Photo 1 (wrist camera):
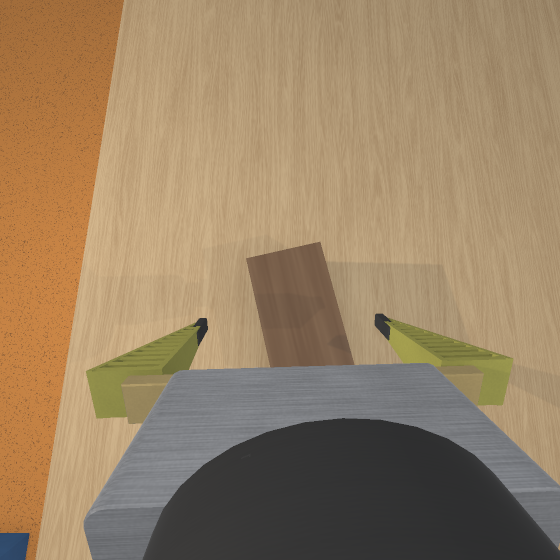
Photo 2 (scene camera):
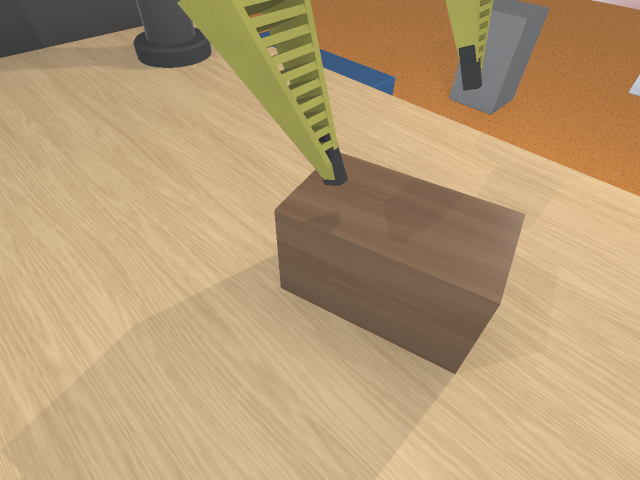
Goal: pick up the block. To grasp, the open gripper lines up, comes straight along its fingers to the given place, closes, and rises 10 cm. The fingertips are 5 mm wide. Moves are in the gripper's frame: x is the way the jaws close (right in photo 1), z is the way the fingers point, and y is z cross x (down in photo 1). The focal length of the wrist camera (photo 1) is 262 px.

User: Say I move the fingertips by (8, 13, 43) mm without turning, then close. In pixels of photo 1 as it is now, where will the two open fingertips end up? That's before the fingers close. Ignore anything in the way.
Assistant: (232, 316) and (362, 312)

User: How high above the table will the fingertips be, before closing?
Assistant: 57 mm

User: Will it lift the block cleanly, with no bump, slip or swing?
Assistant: Yes.
